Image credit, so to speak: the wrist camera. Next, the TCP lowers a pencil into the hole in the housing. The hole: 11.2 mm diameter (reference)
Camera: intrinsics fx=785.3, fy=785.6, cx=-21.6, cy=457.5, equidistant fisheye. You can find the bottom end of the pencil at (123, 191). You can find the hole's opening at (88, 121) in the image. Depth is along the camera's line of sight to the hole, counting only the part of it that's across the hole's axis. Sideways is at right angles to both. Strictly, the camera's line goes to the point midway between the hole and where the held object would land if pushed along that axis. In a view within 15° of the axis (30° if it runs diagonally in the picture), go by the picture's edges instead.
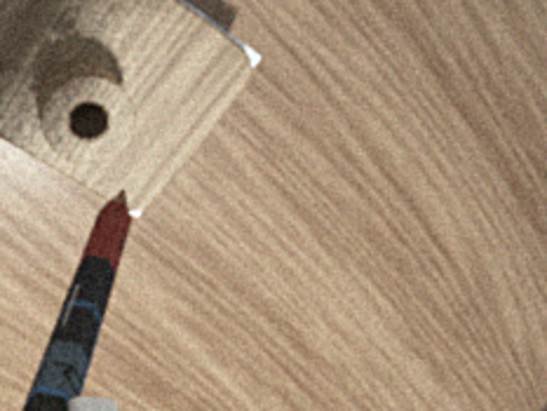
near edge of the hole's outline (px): (81, 104)
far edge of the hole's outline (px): (96, 138)
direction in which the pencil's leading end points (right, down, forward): [0.27, -0.65, 0.71]
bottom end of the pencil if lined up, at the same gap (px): (116, 186)
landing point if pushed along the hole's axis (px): (94, 125)
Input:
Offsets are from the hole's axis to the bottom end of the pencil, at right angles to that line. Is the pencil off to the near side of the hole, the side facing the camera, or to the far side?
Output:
far
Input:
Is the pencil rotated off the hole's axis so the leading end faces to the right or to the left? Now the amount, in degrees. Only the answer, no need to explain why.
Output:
right, 15 deg
